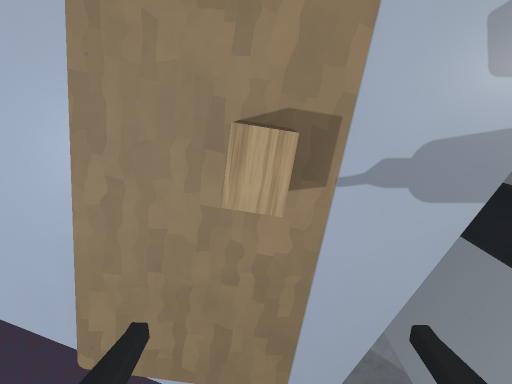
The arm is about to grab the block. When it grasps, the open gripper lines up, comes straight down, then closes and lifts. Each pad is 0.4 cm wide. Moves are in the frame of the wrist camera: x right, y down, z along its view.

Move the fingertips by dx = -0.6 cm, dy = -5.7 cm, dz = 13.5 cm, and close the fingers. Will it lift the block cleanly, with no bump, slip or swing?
Yes.
